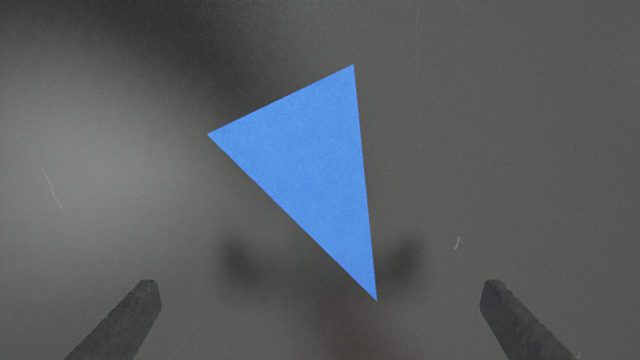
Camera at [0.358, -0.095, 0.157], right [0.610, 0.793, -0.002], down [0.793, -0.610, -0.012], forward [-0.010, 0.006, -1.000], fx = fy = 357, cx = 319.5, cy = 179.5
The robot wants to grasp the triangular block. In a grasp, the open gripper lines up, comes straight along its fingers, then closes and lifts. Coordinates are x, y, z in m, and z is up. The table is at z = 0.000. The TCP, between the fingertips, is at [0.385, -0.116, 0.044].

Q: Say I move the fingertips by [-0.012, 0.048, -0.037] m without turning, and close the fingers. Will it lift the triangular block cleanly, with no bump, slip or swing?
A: No.

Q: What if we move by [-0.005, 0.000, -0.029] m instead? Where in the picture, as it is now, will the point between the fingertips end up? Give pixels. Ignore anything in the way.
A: [311, 261]
